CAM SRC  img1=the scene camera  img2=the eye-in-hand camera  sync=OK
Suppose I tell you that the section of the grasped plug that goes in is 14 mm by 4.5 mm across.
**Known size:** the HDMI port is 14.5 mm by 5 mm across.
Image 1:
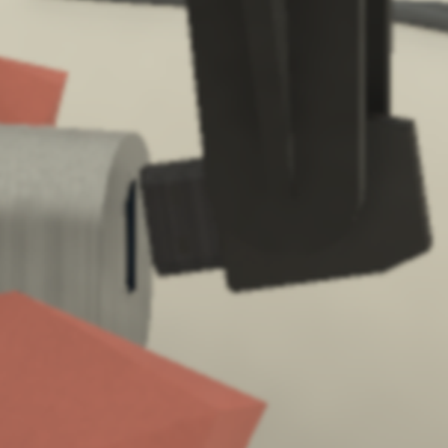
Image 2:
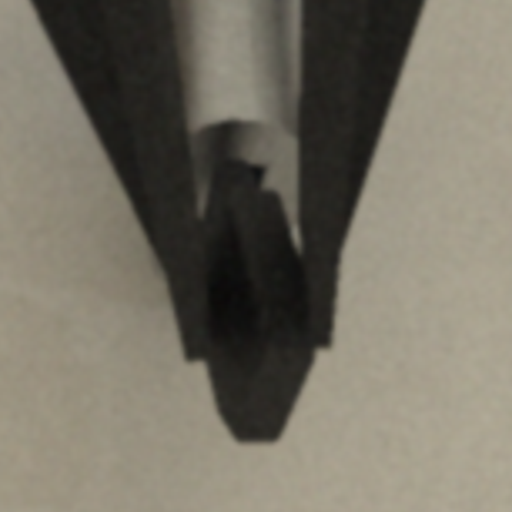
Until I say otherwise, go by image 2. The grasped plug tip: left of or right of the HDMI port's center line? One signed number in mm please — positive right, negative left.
-2.5

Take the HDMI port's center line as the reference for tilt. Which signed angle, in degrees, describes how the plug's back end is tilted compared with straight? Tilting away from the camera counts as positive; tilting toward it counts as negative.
-8.0°

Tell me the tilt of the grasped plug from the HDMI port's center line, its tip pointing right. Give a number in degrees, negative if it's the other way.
-8.8

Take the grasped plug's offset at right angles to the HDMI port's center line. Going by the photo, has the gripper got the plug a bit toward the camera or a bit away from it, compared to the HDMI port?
A bit toward the camera, 3.8 mm.

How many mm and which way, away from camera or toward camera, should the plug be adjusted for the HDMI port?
3.8 mm away from the camera.
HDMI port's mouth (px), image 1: (130, 237)
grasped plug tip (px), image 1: (149, 222)
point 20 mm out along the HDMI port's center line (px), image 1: (285, 247)
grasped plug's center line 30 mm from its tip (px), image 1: (387, 189)
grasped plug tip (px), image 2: (219, 206)
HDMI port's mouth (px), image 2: (237, 205)
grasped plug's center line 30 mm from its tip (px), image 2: (265, 373)
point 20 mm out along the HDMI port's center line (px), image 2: (245, 327)
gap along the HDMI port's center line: 3.5 mm
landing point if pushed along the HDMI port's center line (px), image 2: (218, 185)
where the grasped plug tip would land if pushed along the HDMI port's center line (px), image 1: (121, 220)

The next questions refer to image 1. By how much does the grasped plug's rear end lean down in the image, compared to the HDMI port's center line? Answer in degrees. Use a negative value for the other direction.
-11.3

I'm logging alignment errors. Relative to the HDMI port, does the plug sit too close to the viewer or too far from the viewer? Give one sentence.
It sits too close to the viewer.

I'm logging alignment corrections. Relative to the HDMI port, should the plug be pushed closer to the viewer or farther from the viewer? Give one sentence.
It should be pushed farther from the viewer.
